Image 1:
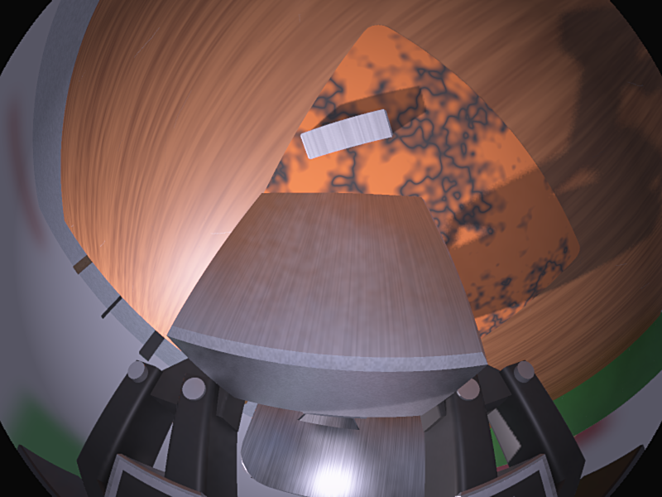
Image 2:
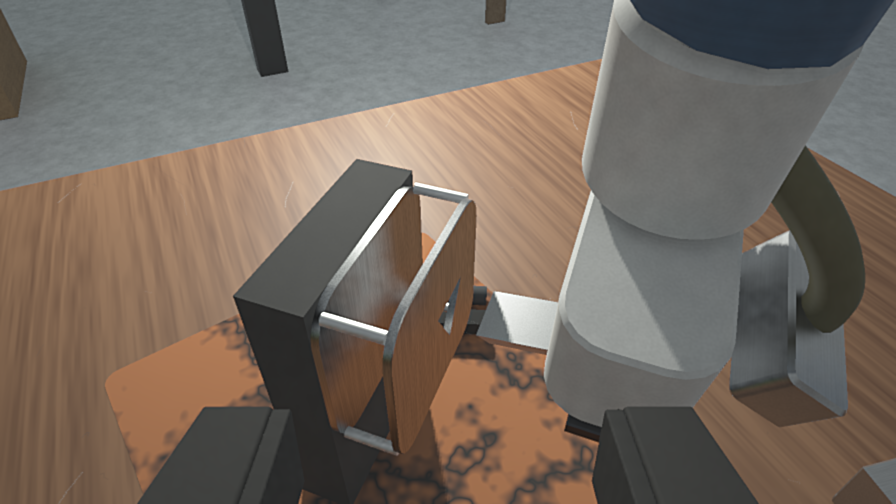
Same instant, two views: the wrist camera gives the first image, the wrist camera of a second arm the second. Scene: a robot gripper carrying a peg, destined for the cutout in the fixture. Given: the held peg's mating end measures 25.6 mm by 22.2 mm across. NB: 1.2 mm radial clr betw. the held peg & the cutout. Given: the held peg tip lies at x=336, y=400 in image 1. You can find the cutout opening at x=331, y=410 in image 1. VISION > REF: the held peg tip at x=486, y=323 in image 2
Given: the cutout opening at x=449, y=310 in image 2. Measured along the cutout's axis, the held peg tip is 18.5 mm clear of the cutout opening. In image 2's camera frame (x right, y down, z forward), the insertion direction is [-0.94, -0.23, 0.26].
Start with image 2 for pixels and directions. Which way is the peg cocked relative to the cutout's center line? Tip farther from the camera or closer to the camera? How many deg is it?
Farther, 5 degrees
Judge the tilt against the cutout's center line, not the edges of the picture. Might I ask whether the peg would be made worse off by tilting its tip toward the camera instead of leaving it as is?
No
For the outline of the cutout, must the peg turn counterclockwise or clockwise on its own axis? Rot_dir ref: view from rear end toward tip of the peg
Clockwise
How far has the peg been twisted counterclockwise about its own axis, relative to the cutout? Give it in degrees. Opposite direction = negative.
4
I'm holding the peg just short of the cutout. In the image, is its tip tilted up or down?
Down
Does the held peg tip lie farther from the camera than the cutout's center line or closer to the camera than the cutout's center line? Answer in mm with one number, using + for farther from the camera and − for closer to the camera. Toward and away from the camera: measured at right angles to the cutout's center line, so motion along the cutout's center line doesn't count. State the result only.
-2.6
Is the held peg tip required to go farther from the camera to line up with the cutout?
Yes
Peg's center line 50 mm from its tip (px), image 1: x=334, y=350
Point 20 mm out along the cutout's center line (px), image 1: x=331, y=396
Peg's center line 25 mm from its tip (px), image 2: x=541, y=333
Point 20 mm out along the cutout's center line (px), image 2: x=491, y=322
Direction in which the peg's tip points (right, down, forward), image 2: [-0.93, -0.14, 0.33]
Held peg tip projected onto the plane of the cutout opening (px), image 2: x=447, y=312
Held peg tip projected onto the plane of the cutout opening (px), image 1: x=335, y=413
